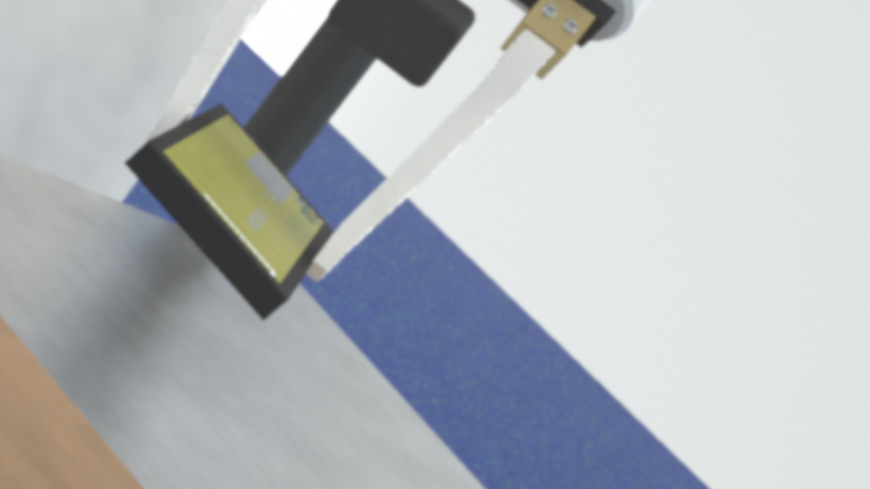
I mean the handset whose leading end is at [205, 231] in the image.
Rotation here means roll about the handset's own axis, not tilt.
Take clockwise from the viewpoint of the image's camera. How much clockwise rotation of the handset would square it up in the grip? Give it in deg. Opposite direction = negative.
-11

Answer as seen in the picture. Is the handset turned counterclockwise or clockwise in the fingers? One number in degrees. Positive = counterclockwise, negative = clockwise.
-11

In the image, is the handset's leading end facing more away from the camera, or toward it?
toward

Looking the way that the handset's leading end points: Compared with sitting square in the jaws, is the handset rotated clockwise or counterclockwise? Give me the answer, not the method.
counterclockwise
